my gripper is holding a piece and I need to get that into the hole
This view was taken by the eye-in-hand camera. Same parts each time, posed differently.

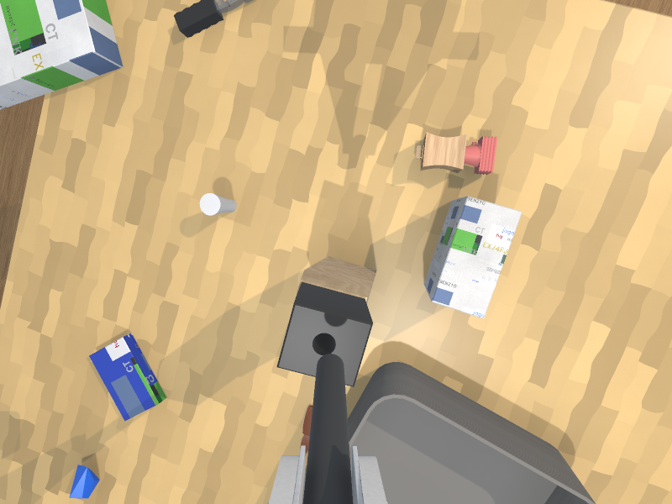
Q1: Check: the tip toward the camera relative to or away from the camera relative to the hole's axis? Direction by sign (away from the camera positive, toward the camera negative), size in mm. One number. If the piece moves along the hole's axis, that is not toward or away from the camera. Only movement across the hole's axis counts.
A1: -2.6

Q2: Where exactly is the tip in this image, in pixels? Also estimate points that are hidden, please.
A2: (330, 365)

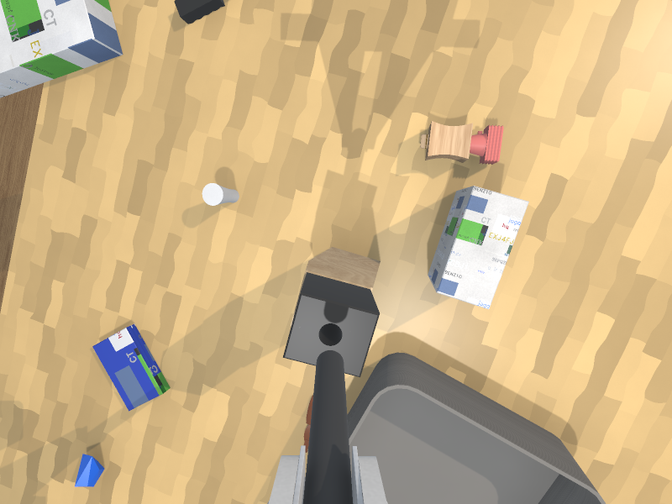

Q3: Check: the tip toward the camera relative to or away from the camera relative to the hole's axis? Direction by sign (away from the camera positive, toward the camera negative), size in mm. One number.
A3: 0.0

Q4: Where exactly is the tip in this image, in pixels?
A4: (330, 361)

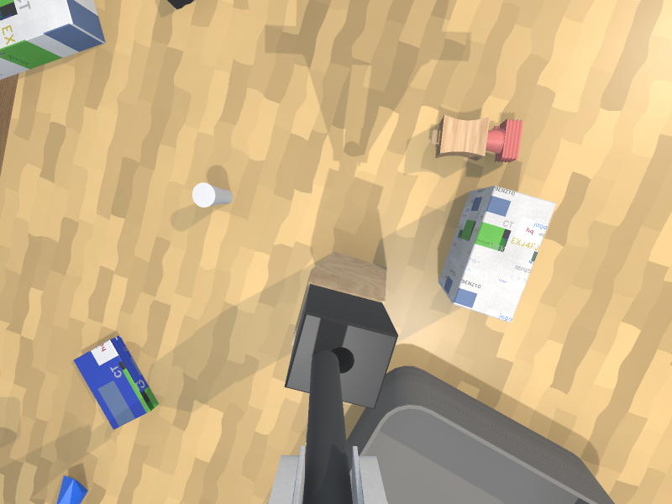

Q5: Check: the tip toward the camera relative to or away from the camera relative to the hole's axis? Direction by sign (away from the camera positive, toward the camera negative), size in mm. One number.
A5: -0.5

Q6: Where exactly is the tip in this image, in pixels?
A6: (325, 361)

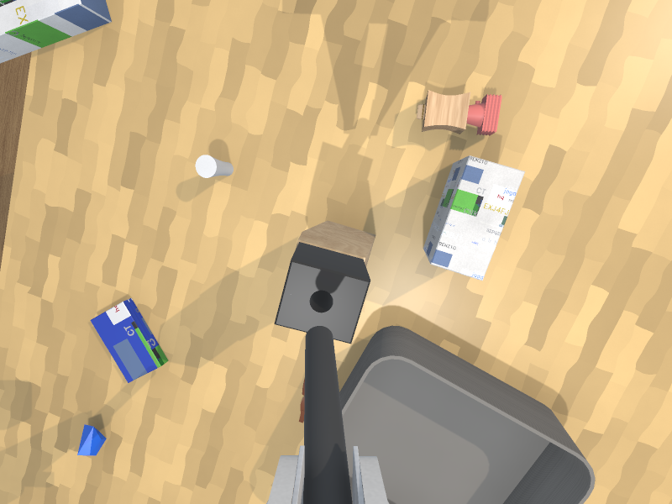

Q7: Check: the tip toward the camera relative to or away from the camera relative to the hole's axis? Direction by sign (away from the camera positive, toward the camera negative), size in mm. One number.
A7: 2.7

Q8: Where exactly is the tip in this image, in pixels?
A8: (319, 336)

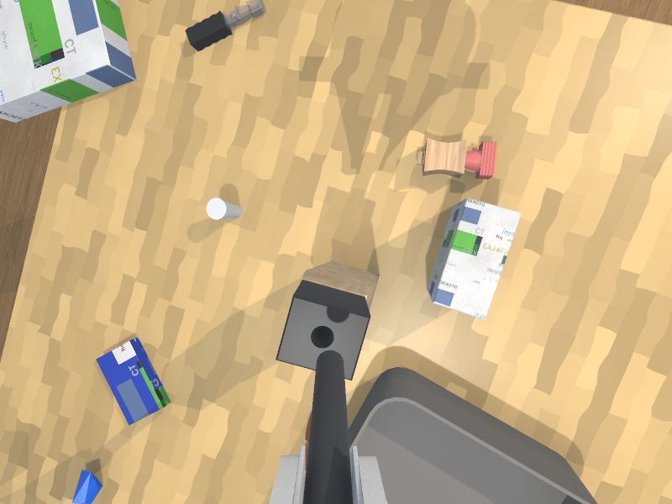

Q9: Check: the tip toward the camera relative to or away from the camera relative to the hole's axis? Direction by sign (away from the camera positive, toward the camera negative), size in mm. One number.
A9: -0.8

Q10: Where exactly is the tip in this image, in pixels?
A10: (330, 361)
